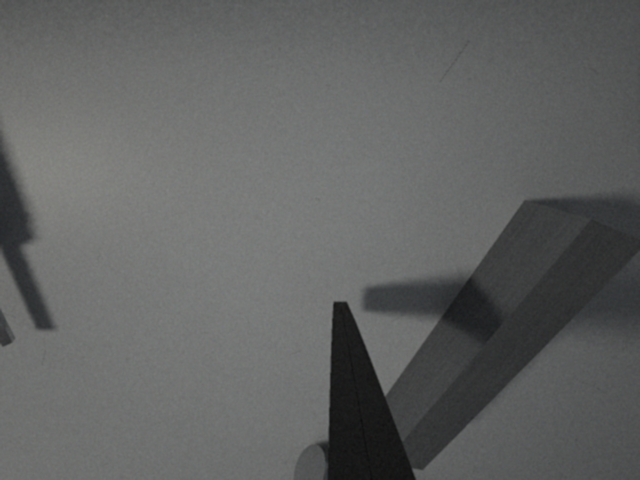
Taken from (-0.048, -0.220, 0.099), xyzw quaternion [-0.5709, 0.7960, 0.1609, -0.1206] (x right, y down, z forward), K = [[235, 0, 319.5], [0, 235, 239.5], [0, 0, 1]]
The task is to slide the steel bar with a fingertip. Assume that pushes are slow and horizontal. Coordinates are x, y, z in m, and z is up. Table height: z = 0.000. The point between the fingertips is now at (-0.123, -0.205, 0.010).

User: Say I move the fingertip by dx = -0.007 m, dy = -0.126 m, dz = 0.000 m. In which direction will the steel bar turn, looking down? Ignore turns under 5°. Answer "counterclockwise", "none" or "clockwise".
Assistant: clockwise
